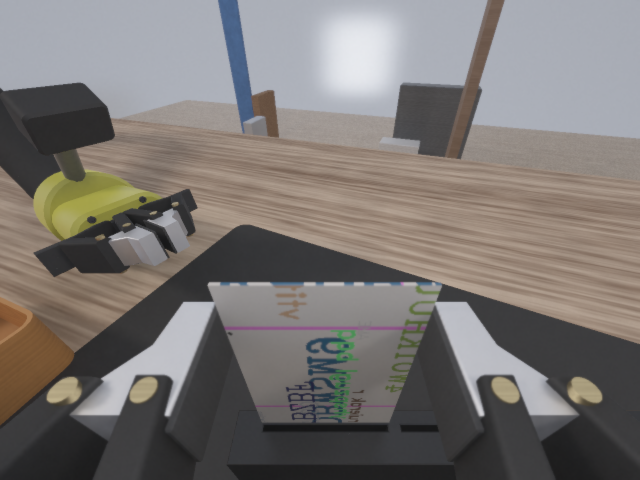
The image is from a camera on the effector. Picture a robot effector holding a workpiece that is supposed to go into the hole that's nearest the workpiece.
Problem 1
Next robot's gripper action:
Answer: It's lined up and straight, so guide it straight in.
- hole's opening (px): (325, 427)
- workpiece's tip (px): (325, 421)
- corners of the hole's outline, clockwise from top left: (263, 424), (387, 424), (388, 431), (262, 431)
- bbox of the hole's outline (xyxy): [262, 424, 388, 431]
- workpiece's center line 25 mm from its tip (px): (325, 396)
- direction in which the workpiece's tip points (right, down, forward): [0.00, 0.79, 0.61]
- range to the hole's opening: 14.7 cm
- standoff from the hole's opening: 8 mm
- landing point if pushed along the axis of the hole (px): (325, 428)
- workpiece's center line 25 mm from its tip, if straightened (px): (325, 396)
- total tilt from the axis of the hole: 0°
